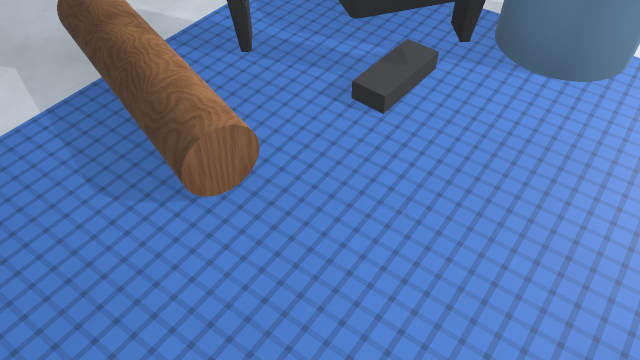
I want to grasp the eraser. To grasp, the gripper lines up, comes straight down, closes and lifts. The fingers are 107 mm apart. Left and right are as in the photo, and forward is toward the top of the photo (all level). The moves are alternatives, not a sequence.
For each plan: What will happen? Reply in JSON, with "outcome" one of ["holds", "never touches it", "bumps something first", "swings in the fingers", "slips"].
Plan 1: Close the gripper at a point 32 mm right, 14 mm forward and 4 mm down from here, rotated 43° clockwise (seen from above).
{"outcome": "never touches it"}
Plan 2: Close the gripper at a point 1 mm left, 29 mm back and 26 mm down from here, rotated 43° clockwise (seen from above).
{"outcome": "never touches it"}
